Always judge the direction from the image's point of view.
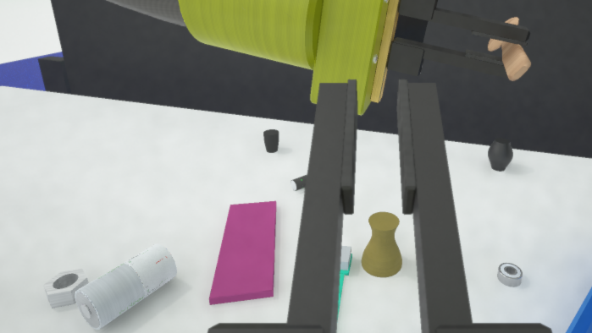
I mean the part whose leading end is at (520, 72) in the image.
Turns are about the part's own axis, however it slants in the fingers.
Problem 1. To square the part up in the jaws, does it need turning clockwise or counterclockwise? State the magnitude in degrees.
counterclockwise, 27.3 degrees
